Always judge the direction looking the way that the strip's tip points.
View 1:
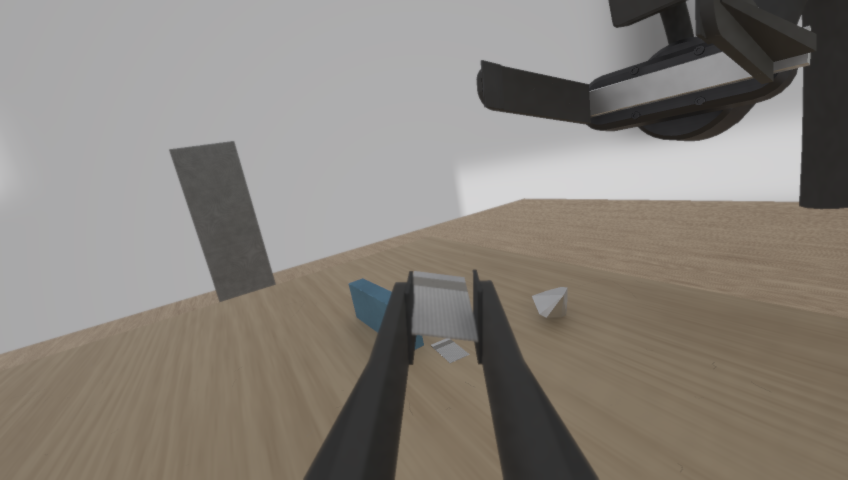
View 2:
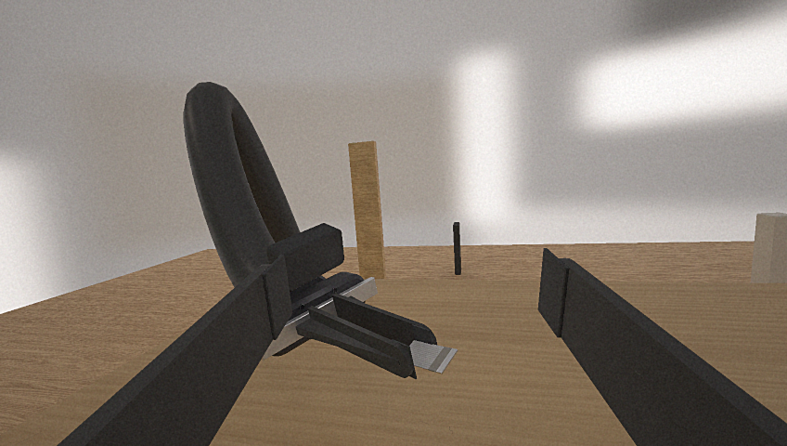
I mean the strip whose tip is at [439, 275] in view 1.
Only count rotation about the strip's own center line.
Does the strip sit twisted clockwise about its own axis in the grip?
Yes

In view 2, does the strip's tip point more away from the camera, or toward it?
Toward

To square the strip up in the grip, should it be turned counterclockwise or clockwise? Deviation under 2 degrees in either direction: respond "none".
Counterclockwise
